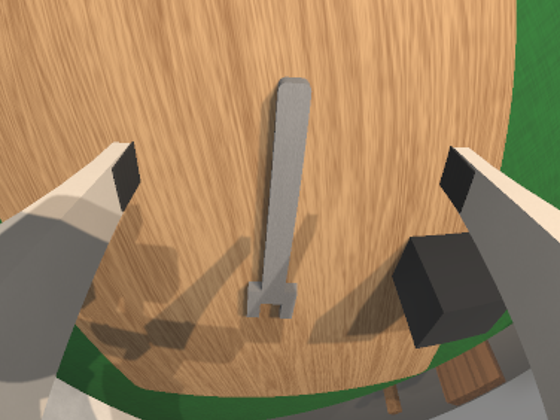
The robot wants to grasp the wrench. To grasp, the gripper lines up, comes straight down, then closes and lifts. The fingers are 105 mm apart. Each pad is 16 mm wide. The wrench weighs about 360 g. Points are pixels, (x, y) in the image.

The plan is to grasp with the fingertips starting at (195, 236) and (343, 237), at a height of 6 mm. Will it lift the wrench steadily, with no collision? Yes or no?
Yes
